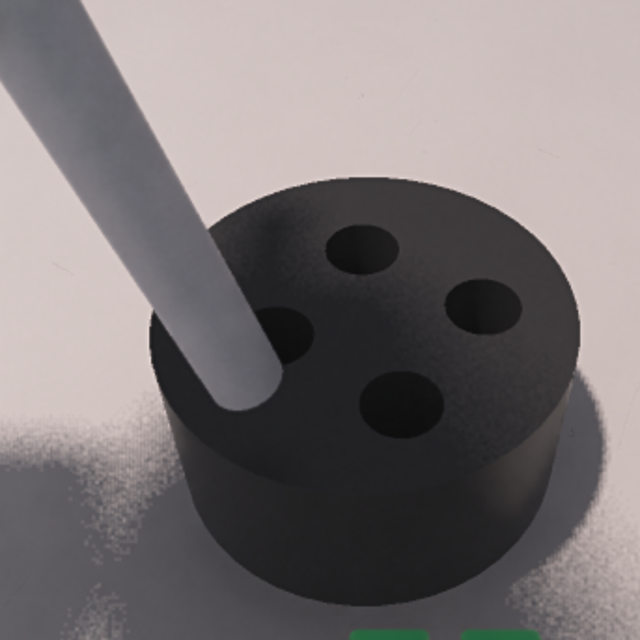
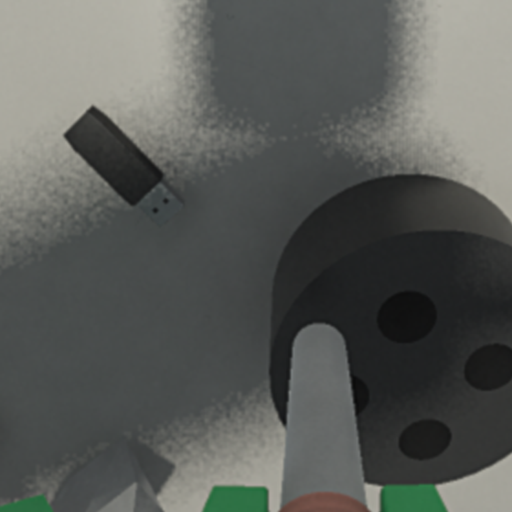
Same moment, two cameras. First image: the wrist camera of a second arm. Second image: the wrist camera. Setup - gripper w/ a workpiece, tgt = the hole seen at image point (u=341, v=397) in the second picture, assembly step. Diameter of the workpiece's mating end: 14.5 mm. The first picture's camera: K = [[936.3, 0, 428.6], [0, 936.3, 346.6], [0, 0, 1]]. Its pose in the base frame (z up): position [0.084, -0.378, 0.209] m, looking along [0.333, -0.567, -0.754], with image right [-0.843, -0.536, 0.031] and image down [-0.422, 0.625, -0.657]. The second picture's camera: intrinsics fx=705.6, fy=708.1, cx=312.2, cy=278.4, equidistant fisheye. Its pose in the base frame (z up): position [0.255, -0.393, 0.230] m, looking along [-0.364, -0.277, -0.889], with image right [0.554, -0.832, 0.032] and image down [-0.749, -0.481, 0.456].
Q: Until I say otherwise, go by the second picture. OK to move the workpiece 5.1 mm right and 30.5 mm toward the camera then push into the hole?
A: No. That move goes the wrong way. Tilt the workpiece's rear end 14° away from the camera, pivoting on its leading end. Shift the workpiece 5.1 mm right and 30.5 mm away from the camera. Then guide it straight in.
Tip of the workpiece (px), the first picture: (248, 382)
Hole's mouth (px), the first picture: (401, 403)
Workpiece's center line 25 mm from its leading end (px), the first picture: (197, 298)
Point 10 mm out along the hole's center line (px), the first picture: (402, 374)
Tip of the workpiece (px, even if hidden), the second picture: (319, 347)
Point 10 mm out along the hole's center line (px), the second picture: (343, 416)
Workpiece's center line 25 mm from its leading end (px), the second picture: (320, 380)
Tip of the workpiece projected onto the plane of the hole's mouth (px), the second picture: (316, 316)
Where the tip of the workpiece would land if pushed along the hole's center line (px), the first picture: (257, 433)

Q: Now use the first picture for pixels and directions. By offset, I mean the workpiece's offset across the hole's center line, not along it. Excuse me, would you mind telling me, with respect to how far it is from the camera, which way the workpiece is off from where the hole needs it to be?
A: Too near the camera

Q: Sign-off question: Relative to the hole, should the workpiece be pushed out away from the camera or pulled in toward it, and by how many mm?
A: Out away from the camera, 4.5 mm
